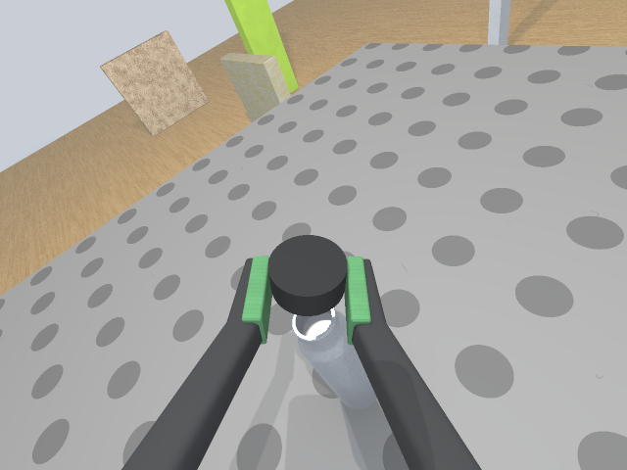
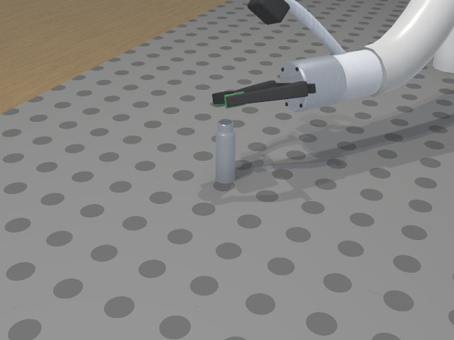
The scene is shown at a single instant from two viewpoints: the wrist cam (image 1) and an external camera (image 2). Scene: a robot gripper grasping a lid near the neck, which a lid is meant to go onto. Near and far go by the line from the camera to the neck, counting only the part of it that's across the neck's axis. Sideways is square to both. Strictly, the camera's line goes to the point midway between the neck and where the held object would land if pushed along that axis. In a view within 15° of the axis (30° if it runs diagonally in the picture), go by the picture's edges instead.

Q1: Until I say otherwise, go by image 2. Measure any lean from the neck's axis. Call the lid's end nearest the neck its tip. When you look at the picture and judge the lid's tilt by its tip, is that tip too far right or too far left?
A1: The tip is too far right.
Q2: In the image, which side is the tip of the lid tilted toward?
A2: Right
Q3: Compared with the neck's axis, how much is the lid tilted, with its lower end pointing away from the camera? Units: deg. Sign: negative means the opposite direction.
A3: -16
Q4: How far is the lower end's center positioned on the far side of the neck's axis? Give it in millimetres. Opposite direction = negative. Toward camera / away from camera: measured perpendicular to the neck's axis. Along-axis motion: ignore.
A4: 5
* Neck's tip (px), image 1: [313, 318]
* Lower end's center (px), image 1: [308, 284]
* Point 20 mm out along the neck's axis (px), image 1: [295, 291]
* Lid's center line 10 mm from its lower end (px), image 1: [307, 265]
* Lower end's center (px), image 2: [223, 102]
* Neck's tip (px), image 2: [225, 122]
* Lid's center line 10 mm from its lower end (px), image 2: [222, 93]
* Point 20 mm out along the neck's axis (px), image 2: [225, 106]
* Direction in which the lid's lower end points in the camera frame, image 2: [0.14, 0.96, 0.24]
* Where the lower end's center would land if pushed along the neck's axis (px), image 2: [223, 120]
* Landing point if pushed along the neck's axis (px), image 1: [327, 316]
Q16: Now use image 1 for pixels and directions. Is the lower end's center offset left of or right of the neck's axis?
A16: Right
